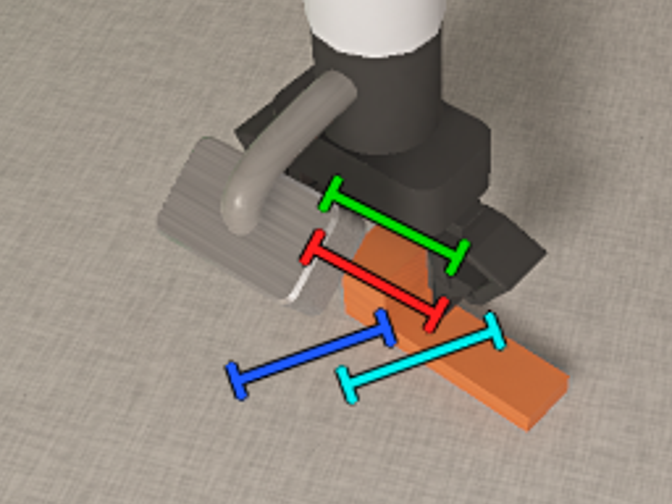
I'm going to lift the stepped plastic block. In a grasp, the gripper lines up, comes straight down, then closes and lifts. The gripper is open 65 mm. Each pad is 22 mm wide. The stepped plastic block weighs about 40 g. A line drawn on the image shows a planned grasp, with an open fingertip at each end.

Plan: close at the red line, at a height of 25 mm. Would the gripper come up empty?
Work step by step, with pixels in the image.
Open fingertips: [312, 247] and [436, 314]
Way in: clear.
The fingers overlap it by 12 mm from their tips.
Width at the pads: 24 mm
Once gripped, the pads press on it head-on.
Weight: about 40 g
Center of mass: [427, 315], 24 mm horizontally from the middle of where it's gripped
The pads can hold that.
Answer: No
